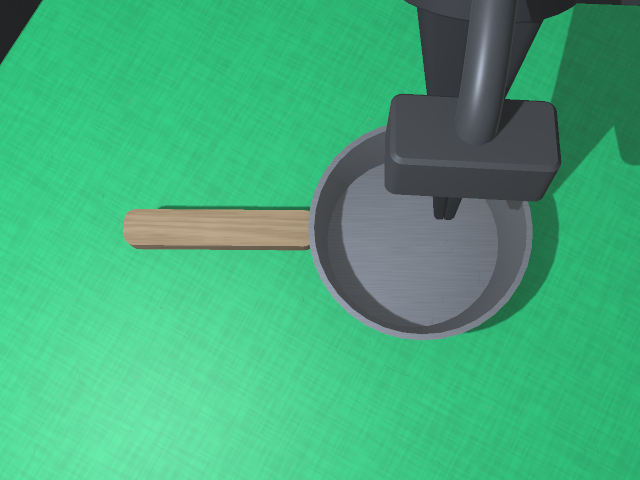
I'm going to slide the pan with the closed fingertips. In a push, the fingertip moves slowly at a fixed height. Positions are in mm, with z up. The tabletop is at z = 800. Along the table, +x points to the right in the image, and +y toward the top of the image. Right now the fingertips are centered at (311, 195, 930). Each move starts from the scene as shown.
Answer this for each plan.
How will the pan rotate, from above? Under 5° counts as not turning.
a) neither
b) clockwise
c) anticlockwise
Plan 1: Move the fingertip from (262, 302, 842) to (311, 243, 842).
b
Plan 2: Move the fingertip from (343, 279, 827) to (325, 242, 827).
a
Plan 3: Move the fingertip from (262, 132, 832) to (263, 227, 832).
b
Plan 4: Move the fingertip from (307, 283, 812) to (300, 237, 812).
a
